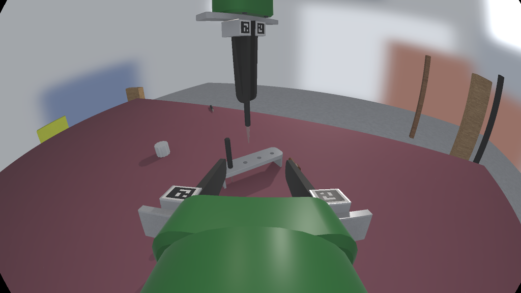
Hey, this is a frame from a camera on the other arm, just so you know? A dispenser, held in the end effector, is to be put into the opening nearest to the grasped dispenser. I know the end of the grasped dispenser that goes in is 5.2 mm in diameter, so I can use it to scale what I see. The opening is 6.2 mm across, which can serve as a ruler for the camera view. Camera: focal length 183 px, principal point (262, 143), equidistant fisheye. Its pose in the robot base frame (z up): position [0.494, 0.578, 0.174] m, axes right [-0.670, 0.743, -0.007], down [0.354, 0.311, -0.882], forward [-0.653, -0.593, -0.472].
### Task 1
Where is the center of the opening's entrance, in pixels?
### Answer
(245, 162)
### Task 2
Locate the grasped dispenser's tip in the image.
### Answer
(248, 142)
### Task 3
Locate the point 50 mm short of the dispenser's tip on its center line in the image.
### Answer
(246, 107)
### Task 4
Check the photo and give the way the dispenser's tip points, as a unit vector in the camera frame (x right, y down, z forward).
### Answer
[0.01, 0.85, 0.52]
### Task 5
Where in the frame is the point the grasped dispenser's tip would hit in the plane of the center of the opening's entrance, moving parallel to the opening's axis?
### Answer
(249, 161)
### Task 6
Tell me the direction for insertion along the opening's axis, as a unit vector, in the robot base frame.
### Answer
[0.00, 0.00, -1.00]
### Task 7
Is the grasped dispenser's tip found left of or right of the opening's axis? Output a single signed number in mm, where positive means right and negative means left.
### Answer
+6.2
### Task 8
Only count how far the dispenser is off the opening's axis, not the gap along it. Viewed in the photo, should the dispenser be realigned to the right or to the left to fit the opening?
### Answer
Left
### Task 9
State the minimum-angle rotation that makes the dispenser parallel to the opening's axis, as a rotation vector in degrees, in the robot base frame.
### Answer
[2, -2, 0]
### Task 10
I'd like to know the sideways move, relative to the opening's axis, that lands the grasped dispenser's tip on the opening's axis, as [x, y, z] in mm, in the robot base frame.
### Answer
[5.9, -2.7, 0.0]
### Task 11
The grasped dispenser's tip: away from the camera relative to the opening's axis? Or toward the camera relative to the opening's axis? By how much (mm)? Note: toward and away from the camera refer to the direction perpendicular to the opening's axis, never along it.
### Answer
Unclear from this view: somewhere between 4.0 mm toward and 7.0 mm away. A closer look or another angle would help.
